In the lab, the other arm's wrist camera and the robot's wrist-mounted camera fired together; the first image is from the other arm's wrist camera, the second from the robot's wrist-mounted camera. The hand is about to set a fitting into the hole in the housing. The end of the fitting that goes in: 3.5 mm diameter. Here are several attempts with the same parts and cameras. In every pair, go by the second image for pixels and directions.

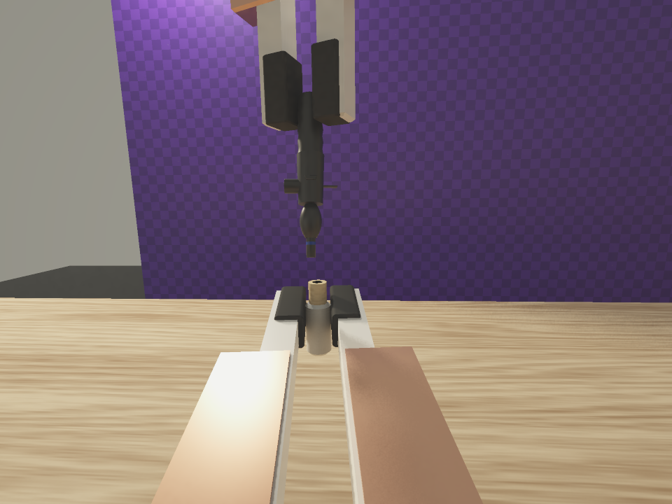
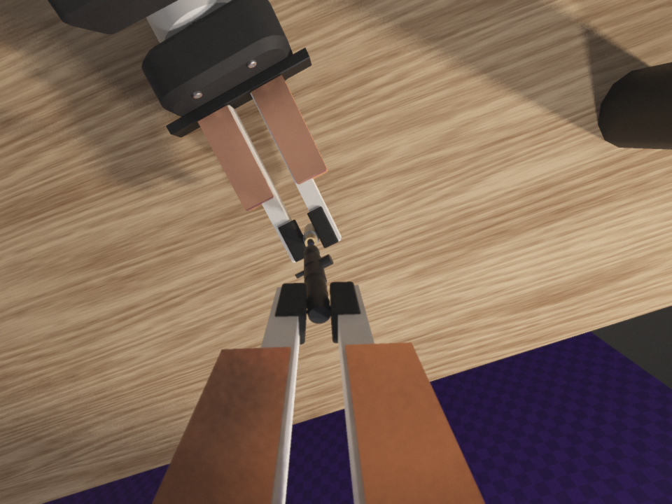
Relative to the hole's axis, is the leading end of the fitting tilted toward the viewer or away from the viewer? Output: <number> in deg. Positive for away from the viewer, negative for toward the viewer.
-11

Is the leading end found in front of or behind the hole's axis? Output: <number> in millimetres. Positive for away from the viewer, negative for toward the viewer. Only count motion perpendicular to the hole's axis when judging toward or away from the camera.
-5

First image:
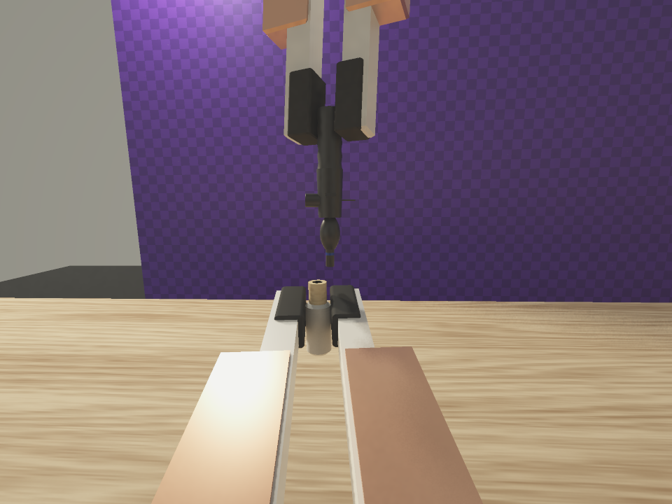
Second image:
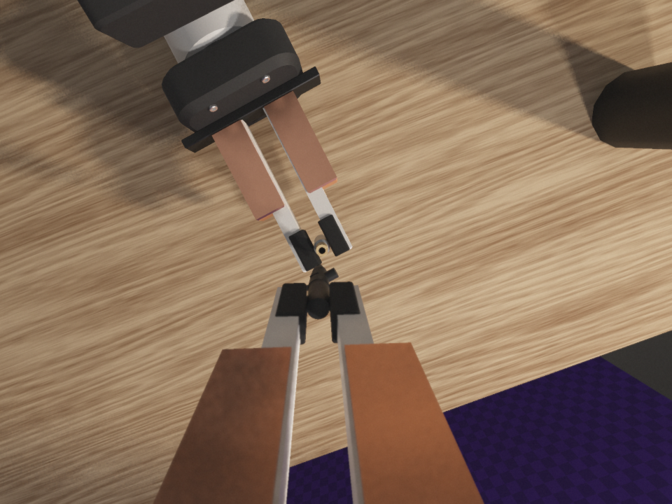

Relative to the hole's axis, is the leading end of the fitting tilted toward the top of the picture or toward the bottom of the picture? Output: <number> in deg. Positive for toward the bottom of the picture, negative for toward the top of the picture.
0

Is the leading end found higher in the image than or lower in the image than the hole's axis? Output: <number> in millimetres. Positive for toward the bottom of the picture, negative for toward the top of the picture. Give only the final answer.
+9
